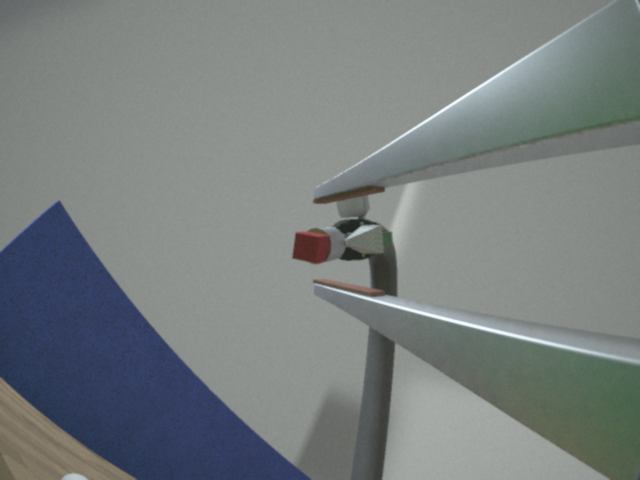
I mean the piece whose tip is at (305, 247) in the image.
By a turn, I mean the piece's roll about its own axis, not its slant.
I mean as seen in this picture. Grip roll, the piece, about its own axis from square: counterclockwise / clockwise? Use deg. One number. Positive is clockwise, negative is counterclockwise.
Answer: +12

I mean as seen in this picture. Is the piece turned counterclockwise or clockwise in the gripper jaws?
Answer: clockwise
